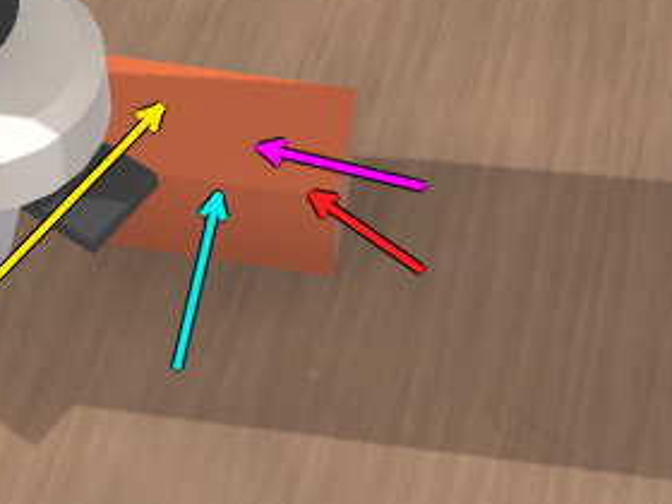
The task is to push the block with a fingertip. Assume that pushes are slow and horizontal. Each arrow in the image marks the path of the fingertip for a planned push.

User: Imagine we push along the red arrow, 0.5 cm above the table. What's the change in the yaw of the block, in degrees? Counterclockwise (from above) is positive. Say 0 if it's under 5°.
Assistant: 9
